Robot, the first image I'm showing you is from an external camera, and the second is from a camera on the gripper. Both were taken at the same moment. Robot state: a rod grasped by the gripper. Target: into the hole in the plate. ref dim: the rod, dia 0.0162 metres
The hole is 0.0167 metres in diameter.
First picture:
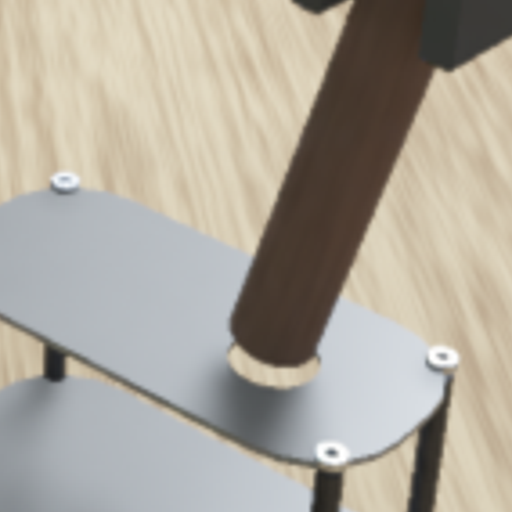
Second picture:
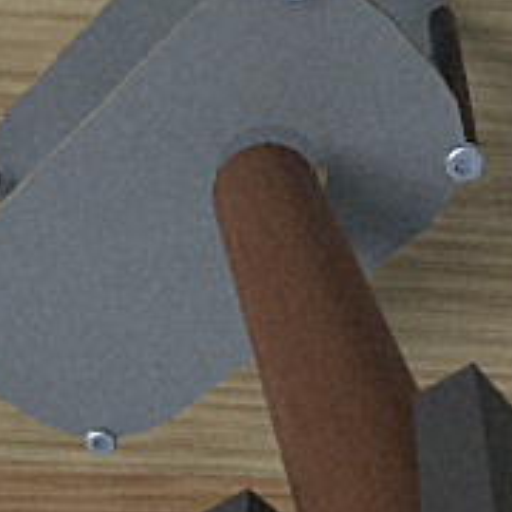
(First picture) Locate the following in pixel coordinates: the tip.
(270, 340)

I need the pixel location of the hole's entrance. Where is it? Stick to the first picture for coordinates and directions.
(274, 358)

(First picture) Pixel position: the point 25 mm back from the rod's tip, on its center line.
(310, 241)

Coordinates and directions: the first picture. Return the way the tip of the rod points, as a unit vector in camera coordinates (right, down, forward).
[-0.18, 0.80, 0.58]

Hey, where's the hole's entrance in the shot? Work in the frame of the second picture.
(271, 175)

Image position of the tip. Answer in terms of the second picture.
(264, 191)

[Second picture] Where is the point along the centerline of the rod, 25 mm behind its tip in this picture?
(292, 267)

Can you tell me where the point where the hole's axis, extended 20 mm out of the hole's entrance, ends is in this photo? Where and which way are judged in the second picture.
(266, 254)

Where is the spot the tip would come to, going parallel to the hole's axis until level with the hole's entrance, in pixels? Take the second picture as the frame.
(265, 180)

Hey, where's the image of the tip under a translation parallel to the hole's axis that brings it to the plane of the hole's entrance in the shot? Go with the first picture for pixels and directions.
(268, 355)

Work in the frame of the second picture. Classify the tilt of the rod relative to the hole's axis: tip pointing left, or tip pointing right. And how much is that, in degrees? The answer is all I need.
10° left

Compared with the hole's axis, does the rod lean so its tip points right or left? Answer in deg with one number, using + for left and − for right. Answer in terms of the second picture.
+10

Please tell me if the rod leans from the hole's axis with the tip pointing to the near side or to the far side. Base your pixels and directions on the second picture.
Far side
